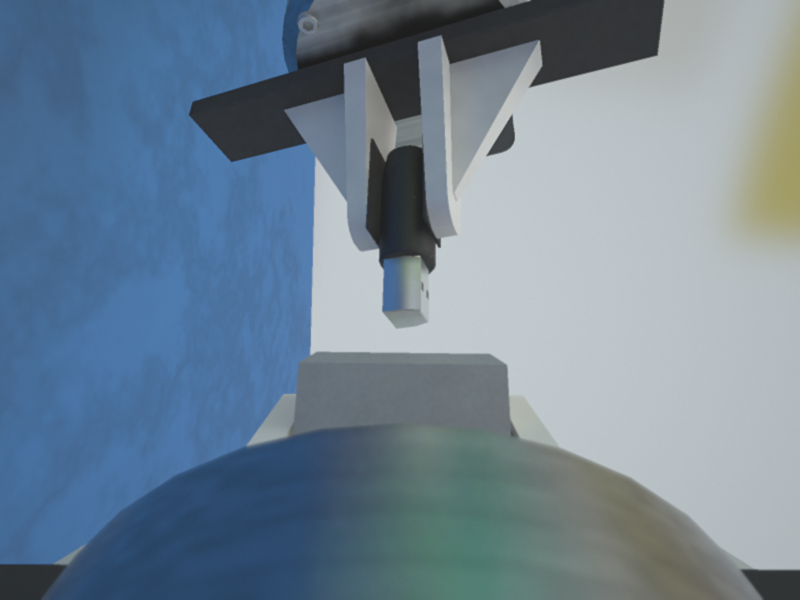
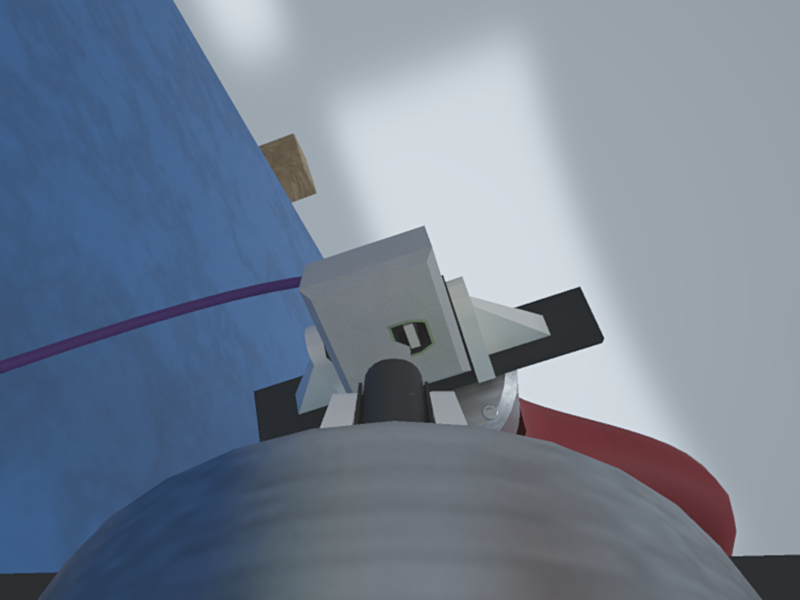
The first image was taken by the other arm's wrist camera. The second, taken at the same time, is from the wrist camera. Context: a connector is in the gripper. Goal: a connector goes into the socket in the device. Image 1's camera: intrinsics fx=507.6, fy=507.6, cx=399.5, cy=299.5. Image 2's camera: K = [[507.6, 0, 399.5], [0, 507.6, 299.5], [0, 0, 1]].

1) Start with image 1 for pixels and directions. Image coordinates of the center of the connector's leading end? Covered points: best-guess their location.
[406, 319]
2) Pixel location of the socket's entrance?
[431, 369]
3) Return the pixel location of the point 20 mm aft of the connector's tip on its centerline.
[407, 233]
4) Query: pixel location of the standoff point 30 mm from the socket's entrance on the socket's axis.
[430, 221]
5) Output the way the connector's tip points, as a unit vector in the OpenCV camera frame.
[-0.02, 0.89, -0.46]
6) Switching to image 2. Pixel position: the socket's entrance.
[412, 338]
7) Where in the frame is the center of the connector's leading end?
[393, 358]
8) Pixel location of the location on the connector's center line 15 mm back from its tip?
[393, 392]
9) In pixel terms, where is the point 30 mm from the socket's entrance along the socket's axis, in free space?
[427, 421]
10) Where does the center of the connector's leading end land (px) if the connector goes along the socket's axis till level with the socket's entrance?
[390, 334]
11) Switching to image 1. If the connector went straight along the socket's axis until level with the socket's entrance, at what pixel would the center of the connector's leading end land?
[406, 372]
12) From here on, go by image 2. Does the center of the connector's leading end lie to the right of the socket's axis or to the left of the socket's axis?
left
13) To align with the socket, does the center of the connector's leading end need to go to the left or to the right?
right
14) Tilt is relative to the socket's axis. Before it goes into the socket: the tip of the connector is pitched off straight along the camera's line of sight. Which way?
Away from the lens
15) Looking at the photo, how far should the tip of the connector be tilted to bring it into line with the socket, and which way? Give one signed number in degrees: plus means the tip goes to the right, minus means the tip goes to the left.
-1.8°
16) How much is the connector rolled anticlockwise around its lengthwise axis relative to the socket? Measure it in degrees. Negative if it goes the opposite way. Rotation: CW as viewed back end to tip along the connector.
-17.7
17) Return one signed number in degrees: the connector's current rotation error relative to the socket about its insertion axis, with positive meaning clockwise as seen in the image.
17.7
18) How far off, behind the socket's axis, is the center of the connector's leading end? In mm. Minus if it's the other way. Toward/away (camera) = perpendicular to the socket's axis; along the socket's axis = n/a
-1.8
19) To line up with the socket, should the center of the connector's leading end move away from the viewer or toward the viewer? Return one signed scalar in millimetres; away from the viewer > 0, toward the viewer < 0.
1.8
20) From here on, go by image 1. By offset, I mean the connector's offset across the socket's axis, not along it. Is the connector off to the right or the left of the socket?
It's off to the left.
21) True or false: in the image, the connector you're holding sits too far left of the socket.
True
